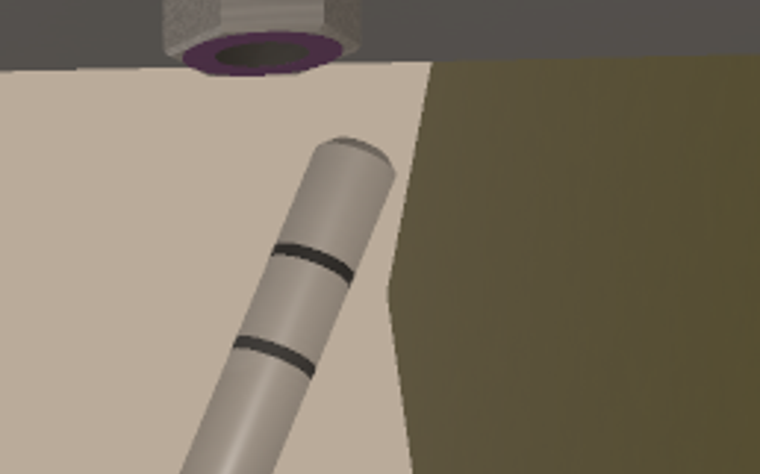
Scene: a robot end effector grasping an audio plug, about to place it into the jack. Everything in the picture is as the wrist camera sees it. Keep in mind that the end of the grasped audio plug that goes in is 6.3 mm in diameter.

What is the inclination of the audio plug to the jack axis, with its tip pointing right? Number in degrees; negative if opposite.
22

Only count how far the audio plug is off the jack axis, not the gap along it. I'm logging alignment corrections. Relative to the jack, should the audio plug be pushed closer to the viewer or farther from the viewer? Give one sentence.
It should be pushed closer to the viewer.

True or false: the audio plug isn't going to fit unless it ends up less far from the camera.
True

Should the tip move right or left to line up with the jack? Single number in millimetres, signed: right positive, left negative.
-7.0

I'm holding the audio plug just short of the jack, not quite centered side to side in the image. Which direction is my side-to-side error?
Rightward.

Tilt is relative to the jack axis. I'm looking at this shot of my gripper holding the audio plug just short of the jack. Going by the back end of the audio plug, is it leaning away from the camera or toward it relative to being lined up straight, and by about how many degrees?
Toward the camera, 7°
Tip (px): [360, 151]
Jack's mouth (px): [262, 54]
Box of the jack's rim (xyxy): [215, 41, 309, 67]
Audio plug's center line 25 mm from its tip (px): [232, 458]
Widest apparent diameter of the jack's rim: 95 px
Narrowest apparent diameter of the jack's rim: 25 px
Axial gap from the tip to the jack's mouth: 6.0 mm
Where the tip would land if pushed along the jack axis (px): [360, 70]
